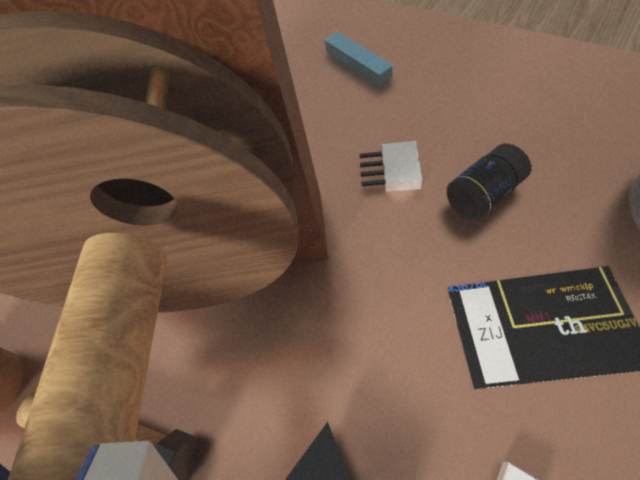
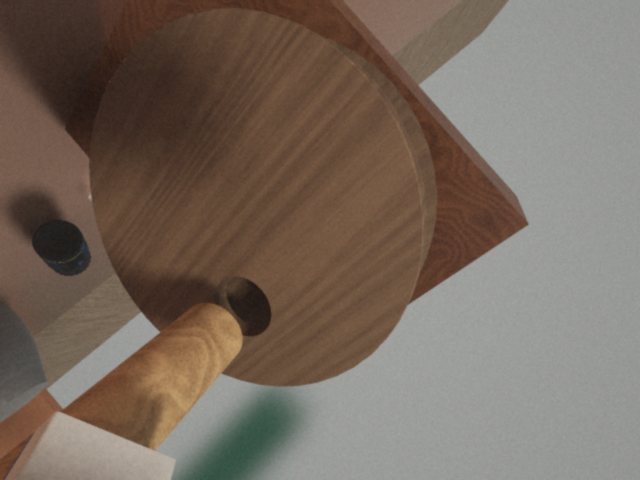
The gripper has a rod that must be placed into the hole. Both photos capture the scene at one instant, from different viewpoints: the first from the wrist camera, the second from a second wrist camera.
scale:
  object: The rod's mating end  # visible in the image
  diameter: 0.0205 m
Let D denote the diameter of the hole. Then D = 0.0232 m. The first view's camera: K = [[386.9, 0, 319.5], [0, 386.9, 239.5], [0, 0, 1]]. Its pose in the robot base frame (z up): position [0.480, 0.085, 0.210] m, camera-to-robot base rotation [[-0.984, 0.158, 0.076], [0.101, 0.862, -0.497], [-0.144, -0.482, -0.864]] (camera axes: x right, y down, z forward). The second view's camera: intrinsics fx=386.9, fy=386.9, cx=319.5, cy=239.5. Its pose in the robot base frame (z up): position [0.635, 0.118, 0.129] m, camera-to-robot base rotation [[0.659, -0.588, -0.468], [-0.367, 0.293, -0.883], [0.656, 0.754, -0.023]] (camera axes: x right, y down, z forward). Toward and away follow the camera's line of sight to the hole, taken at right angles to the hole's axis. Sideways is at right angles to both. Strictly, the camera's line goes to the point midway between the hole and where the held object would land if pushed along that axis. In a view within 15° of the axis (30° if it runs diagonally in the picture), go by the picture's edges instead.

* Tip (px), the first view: (126, 254)
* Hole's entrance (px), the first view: (135, 204)
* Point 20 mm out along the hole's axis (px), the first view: (125, 265)
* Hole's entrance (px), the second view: (242, 307)
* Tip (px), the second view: (213, 332)
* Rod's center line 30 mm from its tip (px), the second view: (145, 397)
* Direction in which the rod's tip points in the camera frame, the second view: [0.31, -0.32, 0.90]
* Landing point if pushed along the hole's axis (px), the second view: (242, 308)
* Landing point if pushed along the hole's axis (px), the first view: (135, 203)
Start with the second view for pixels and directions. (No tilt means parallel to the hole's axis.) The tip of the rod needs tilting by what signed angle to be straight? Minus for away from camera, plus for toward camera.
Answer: +2°
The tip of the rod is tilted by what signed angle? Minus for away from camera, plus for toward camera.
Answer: -2°
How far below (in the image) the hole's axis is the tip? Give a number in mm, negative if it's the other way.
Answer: +0.3
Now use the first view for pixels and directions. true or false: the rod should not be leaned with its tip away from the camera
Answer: true
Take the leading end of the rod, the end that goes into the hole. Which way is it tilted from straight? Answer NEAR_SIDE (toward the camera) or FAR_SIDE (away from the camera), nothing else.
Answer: FAR_SIDE
